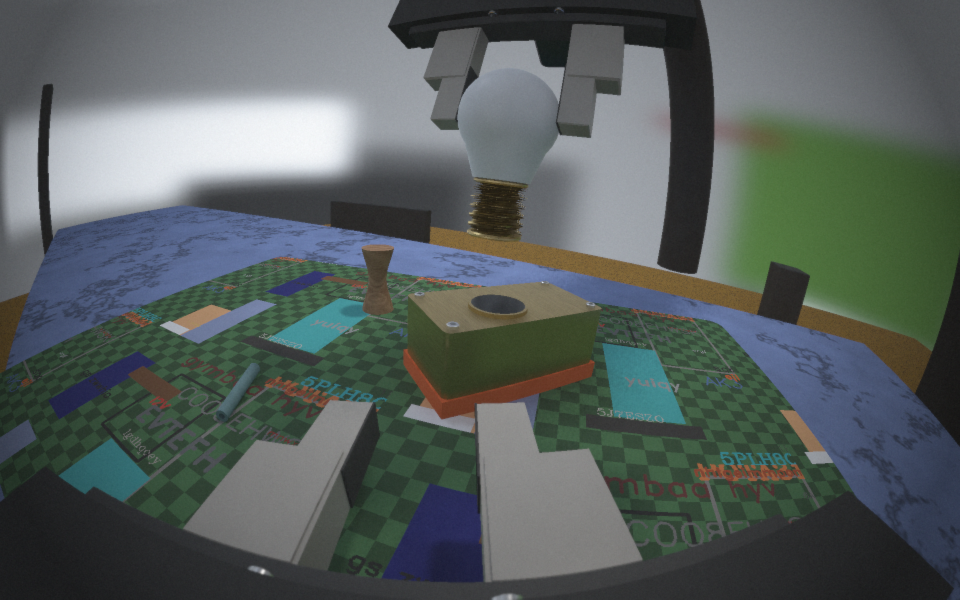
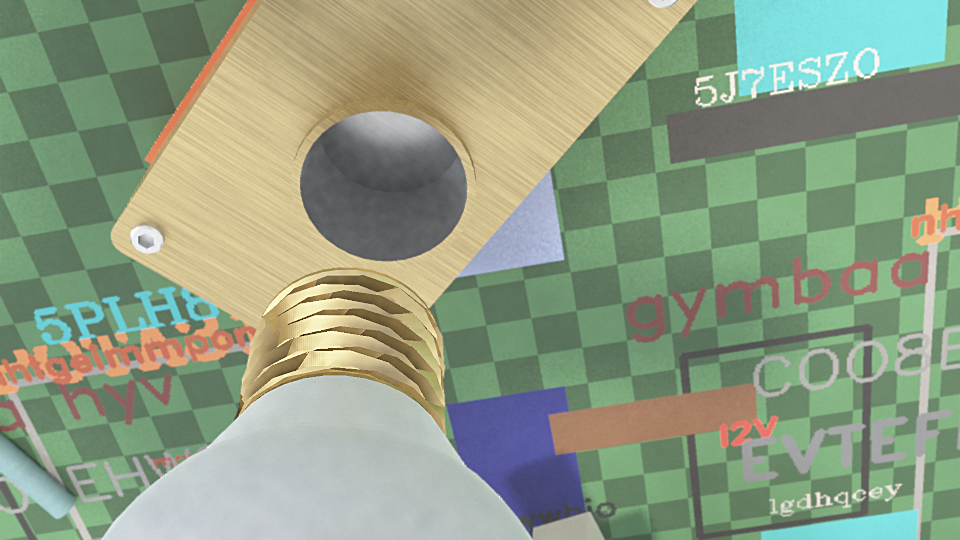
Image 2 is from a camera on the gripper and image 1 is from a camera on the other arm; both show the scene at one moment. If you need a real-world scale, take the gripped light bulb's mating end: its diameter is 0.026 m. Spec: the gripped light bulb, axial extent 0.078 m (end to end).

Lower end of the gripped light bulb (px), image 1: (493, 236)
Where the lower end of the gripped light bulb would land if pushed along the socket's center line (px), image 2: (366, 225)
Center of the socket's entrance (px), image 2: (383, 189)
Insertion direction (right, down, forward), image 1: [-0.08, 0.95, 0.31]
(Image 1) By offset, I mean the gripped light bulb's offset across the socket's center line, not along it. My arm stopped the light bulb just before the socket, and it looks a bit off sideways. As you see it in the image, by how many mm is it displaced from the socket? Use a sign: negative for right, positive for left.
+5.2 mm
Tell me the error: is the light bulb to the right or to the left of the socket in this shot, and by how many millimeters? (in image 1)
To the left, 5.2 millimeters
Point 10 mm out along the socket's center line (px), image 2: (380, 218)
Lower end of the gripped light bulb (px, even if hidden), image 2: (349, 344)
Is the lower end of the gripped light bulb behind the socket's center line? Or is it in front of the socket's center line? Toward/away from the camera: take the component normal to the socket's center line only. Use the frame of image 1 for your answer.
In front
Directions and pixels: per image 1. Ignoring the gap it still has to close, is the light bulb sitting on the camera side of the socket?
Yes
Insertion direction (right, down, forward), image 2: [-0.03, -0.51, 0.86]
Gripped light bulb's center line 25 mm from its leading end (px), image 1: (500, 182)
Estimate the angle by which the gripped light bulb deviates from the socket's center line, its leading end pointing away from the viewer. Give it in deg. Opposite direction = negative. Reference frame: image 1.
-1
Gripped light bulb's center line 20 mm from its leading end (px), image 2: (340, 435)
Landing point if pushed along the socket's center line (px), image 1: (487, 306)
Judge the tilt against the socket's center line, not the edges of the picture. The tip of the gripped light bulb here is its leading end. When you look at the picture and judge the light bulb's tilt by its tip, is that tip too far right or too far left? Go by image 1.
The tip is too far left.
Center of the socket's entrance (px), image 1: (498, 303)
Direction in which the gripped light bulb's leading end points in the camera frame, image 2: [-0.06, -0.49, 0.87]
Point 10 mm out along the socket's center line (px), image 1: (500, 284)
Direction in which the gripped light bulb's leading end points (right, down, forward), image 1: [-0.12, 0.95, 0.30]
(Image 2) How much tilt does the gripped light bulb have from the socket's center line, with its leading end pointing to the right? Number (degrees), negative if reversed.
-2
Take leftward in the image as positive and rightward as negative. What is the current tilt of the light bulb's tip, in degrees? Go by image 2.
2°
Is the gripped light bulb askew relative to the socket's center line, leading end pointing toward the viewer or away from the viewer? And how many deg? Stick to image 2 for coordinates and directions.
Away, 2 degrees
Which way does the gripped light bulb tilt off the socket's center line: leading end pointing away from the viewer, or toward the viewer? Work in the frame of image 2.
Away
